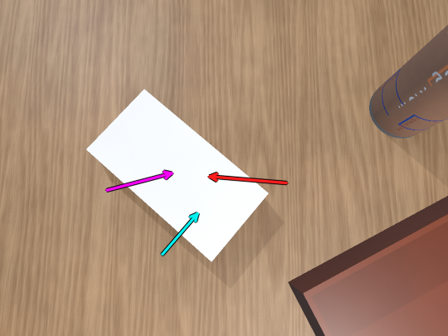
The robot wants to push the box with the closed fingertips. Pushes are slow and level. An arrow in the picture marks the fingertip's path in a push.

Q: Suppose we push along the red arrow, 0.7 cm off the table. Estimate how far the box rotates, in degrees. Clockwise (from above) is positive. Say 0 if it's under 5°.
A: 8
